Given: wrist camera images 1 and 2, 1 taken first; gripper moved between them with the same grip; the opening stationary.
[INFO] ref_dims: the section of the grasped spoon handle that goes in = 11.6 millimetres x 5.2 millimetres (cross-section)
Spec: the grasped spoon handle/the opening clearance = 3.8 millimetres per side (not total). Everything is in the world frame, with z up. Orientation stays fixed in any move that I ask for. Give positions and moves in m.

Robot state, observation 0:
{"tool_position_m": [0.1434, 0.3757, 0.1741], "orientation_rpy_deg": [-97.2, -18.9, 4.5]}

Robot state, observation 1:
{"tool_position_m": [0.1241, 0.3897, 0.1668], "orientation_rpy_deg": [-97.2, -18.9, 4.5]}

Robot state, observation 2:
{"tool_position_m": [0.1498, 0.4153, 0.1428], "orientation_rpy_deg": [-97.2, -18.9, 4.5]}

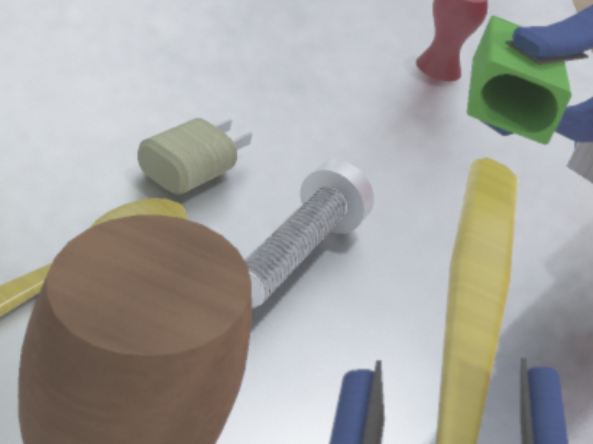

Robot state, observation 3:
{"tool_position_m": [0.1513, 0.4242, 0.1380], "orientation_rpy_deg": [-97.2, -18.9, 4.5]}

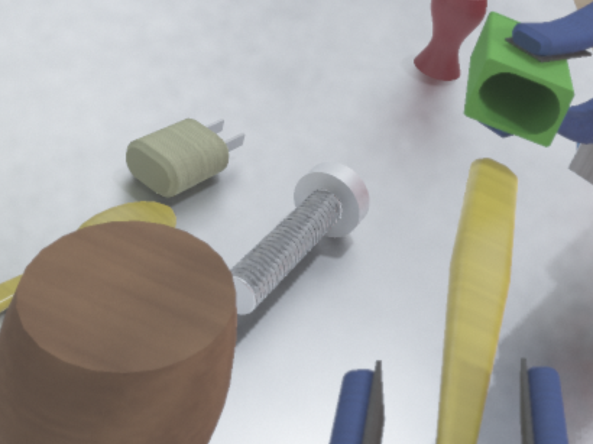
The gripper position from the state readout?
[0.1513, 0.4242, 0.1380]

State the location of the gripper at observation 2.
[0.1498, 0.4153, 0.1428]

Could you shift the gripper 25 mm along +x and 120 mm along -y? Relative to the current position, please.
[0.0250, -0.1200, 0.0000]

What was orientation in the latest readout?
[-97.2, -18.9, 4.5]
